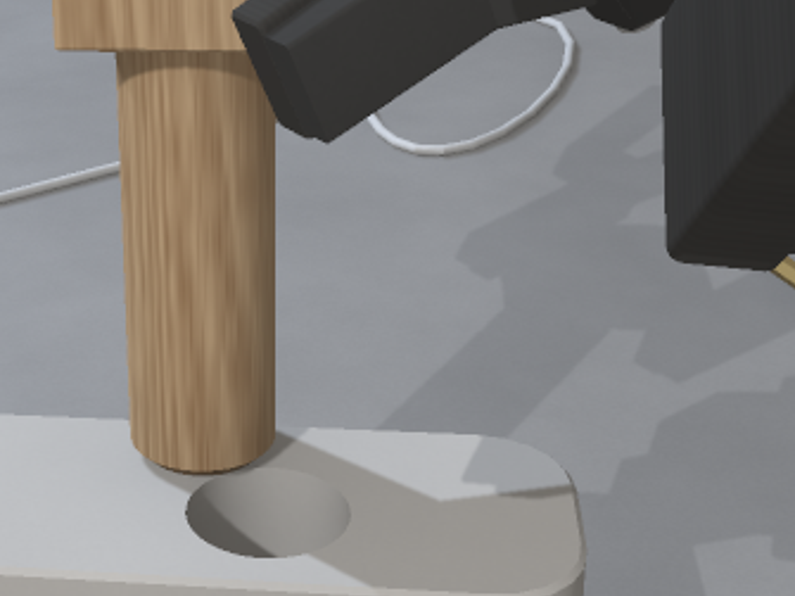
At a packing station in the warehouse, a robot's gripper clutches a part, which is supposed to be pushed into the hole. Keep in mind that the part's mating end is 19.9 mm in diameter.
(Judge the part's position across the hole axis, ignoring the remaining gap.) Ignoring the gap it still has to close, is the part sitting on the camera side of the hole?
No

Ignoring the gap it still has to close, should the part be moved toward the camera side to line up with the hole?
Yes

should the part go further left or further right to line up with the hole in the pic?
further right

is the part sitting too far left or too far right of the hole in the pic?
too far left

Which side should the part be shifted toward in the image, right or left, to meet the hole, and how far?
Right, 9 mm
